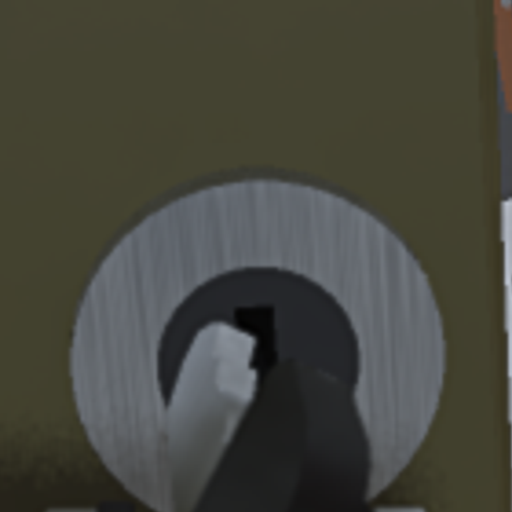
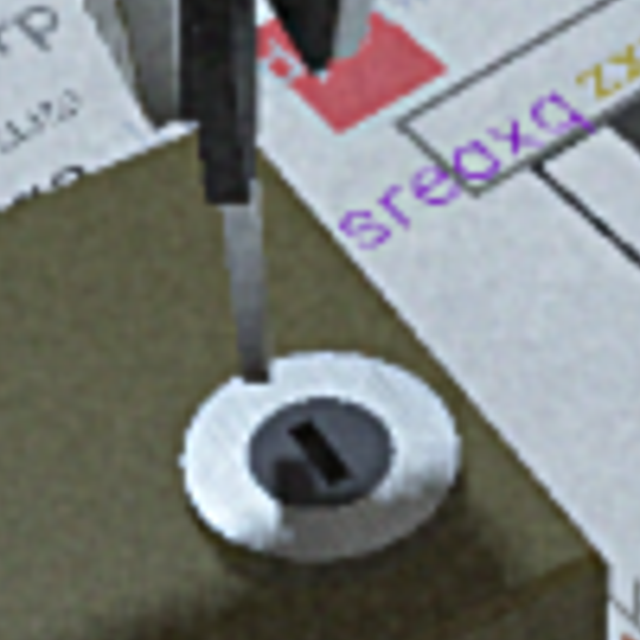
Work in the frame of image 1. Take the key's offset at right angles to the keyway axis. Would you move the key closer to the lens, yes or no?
No
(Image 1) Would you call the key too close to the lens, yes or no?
Yes
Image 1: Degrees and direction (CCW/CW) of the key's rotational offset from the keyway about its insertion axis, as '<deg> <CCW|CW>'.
30.9 CW
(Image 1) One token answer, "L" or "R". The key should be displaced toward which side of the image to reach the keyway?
R
